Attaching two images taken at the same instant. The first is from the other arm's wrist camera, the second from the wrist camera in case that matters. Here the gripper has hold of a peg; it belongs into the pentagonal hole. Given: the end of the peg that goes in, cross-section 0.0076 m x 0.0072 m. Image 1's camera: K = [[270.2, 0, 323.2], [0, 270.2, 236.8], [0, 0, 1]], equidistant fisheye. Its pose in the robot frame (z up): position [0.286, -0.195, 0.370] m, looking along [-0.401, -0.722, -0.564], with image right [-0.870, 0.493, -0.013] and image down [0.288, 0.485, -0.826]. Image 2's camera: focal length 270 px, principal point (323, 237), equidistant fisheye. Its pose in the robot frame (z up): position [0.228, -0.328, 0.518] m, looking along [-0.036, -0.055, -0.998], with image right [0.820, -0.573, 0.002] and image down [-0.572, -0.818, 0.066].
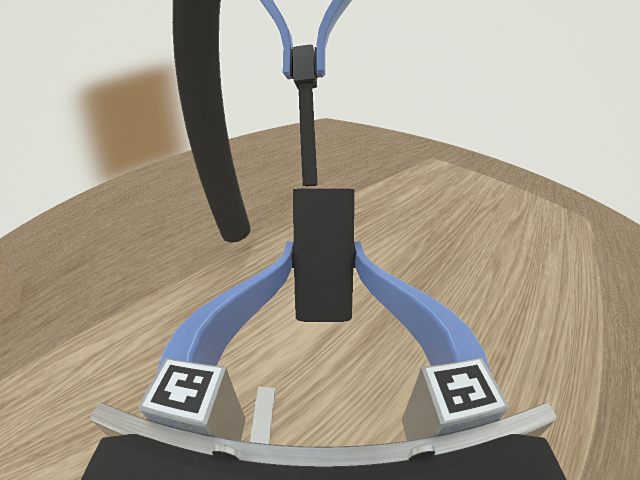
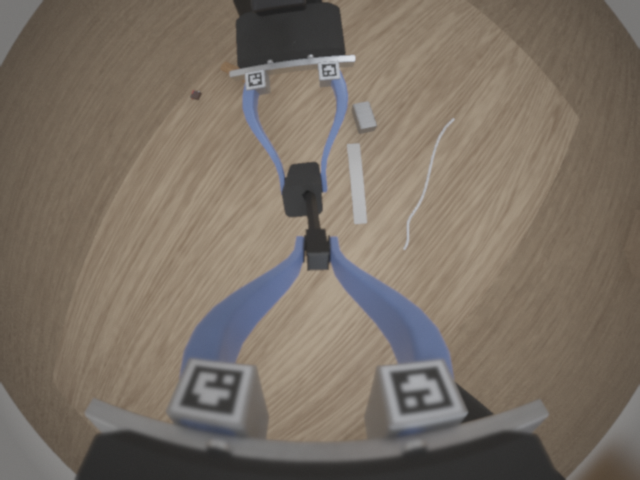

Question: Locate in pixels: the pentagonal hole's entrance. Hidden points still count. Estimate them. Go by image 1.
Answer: (314, 189)
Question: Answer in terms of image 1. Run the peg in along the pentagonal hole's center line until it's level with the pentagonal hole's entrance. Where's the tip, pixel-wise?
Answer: (310, 189)
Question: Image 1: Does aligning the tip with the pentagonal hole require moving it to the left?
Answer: no
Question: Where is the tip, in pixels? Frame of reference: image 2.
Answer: (310, 196)
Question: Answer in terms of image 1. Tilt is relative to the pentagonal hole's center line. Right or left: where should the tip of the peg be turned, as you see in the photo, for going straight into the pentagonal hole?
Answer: left
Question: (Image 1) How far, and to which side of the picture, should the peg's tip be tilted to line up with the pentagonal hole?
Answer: 3° to the left
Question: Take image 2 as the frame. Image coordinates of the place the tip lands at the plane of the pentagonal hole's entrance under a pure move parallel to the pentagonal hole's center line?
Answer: (310, 195)
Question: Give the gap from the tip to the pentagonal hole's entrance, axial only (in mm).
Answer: 2
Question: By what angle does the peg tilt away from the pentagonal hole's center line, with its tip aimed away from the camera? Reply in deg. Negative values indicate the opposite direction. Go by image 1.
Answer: -3
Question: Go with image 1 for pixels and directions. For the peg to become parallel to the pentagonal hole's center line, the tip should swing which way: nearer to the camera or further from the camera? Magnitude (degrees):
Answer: 3 degrees further
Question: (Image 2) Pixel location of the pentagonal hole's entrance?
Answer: (307, 195)
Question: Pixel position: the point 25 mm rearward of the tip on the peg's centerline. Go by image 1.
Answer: (308, 137)
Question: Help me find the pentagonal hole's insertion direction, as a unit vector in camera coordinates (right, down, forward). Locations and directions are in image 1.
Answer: [0.00, 0.99, 0.14]
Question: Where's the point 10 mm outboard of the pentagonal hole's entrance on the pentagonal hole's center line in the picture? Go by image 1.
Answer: (314, 169)
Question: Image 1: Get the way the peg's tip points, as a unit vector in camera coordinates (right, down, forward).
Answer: [0.05, 0.99, 0.09]
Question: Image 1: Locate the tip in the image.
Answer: (310, 185)
